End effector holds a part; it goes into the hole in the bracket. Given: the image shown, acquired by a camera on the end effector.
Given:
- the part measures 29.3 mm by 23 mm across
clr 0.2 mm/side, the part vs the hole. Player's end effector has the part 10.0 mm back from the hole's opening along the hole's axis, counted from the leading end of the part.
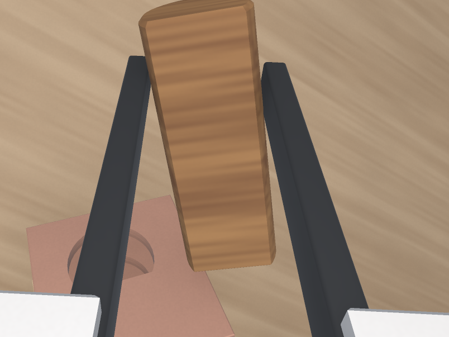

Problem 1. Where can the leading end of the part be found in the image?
[231, 252]
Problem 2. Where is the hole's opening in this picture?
[111, 260]
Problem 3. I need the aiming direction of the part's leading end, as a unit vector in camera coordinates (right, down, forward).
[0.17, 0.88, 0.44]
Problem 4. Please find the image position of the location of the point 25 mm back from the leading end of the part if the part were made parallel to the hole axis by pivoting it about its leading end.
[242, 201]
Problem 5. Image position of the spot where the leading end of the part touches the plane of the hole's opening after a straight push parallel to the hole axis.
[227, 269]
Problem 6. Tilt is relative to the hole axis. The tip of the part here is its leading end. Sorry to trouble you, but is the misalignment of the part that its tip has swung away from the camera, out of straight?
No
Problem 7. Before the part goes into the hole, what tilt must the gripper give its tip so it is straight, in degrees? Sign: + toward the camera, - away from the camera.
-12°
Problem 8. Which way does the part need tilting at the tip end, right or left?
Left
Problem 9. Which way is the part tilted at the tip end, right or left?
Right
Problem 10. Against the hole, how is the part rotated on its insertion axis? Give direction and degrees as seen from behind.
Clockwise 22°
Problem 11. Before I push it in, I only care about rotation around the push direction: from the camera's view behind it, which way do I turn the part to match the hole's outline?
Counterclockwise
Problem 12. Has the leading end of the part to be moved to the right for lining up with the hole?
No
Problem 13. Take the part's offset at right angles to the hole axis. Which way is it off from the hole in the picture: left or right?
Right
